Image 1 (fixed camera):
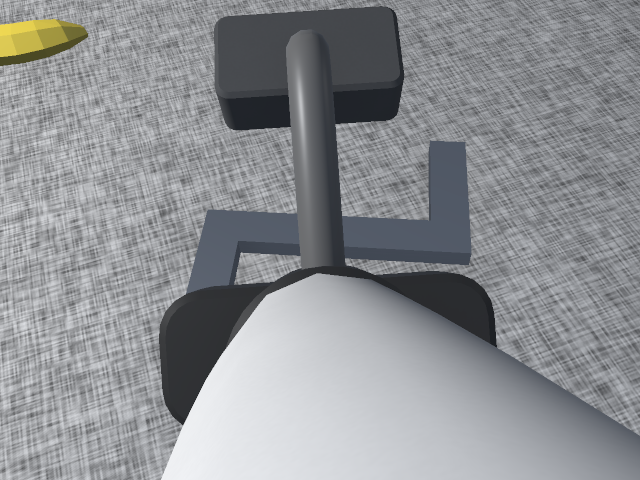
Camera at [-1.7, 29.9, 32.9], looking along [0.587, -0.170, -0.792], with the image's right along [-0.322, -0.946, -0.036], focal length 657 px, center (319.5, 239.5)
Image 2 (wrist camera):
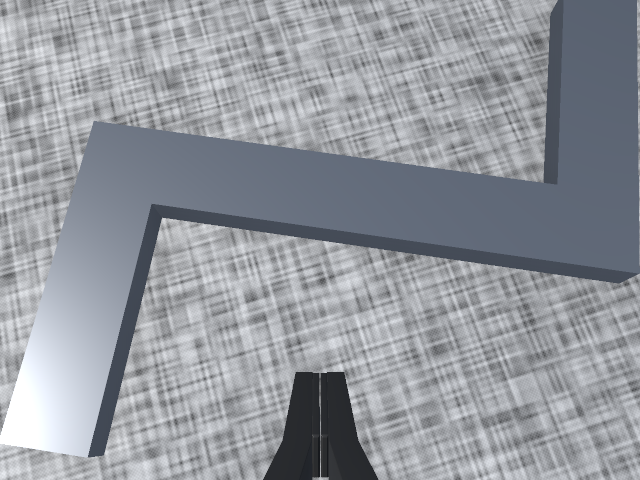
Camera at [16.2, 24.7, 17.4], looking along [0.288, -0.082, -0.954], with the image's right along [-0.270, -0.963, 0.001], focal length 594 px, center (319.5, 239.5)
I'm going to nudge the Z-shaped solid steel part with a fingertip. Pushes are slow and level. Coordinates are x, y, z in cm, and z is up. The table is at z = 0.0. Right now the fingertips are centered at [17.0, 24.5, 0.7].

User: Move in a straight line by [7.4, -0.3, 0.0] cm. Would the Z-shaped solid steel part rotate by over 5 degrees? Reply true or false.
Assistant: true

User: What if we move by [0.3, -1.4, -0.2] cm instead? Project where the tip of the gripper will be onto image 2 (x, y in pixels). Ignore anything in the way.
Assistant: [365, 365]

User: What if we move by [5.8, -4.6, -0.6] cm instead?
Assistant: [409, 172]

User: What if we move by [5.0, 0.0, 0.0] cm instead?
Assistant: [274, 223]
